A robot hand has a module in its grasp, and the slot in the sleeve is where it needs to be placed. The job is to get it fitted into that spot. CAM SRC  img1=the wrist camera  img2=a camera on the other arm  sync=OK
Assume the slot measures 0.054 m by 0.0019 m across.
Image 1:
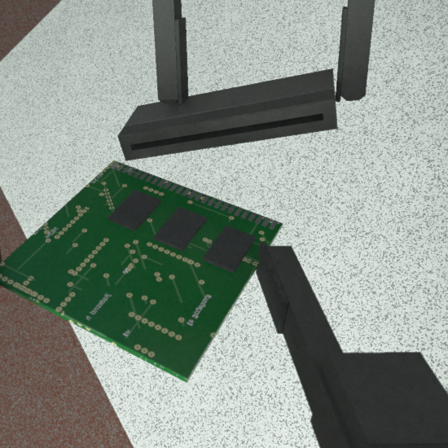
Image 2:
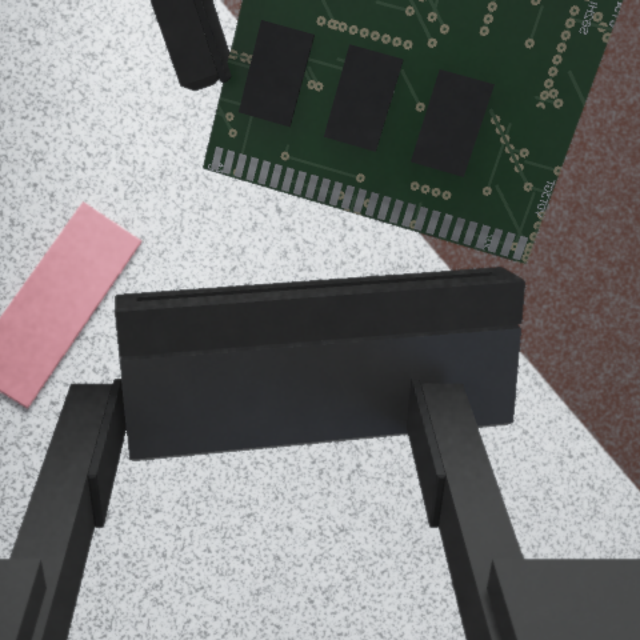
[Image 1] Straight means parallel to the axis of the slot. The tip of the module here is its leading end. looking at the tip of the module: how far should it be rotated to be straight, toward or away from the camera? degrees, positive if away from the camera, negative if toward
+9°
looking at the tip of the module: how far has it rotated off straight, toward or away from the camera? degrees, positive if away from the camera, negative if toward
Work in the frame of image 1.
-9°
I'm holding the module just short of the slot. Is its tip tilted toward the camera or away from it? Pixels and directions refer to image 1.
Toward the camera.
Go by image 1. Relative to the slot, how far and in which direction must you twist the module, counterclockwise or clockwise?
Twist it 20° counterclockwise.
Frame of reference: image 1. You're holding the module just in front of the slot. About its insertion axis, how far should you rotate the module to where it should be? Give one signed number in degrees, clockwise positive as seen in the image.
-20°
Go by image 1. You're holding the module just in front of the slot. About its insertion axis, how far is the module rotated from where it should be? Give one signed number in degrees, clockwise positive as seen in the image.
+20°
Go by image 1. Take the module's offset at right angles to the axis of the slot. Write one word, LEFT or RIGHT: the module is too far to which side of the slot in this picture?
LEFT
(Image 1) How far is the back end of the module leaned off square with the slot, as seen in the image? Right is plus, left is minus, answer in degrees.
-15°
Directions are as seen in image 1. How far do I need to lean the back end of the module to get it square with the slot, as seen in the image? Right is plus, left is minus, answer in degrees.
15°
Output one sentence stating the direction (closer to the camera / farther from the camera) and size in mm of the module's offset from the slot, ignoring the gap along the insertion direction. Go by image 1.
The module is 16.1 mm farther from the camera.
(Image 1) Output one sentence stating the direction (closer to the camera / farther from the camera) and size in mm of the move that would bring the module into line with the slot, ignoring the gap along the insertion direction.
Move it 16.1 mm closer to the camera.
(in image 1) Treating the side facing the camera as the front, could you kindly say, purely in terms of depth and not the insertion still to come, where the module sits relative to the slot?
Behind it
